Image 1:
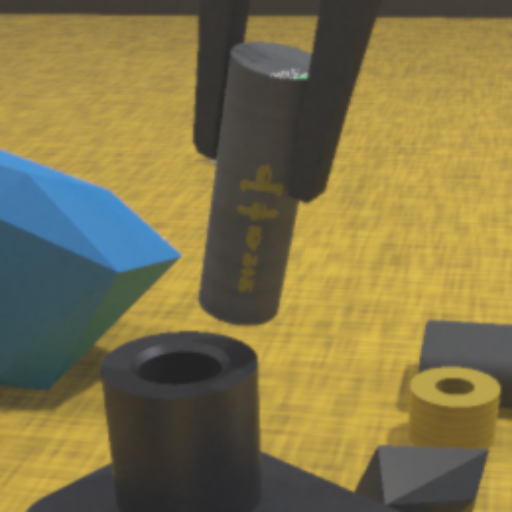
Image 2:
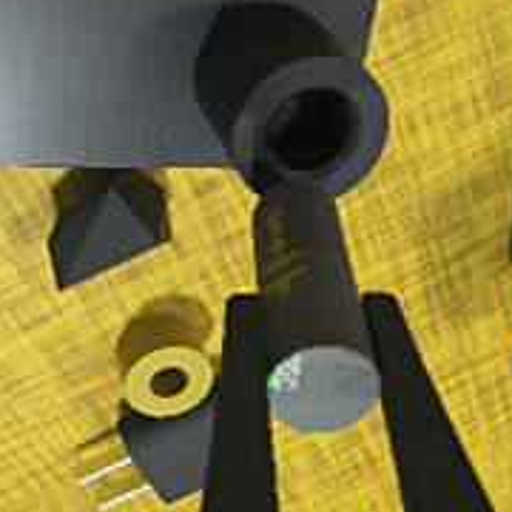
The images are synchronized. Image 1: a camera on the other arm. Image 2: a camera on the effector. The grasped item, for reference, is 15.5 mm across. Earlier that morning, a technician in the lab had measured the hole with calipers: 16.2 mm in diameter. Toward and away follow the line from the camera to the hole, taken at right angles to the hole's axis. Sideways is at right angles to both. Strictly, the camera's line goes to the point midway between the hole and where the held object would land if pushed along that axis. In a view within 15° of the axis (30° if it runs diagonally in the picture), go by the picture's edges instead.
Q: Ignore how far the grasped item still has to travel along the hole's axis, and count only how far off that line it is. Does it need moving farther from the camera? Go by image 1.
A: No.
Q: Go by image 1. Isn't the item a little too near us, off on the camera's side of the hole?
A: No
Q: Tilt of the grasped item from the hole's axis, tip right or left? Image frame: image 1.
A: left
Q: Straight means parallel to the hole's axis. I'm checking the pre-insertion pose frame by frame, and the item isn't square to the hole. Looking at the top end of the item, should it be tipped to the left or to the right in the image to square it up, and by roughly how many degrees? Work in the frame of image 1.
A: To the left, about 9.7°
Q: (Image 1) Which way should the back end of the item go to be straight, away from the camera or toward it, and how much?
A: Away from the camera, 10.2 degrees.
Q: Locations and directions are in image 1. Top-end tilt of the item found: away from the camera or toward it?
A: The top end is tilted 10.2° toward the camera.
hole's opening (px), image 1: (179, 362)
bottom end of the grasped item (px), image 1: (238, 303)
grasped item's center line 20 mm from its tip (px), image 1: (254, 207)
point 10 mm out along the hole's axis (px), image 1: (175, 313)
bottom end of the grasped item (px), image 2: (295, 221)
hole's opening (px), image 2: (313, 134)
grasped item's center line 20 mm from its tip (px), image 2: (305, 284)
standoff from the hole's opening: 0.92 cm
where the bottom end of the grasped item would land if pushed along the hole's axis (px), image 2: (279, 195)
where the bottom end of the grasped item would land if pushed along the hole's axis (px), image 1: (240, 347)
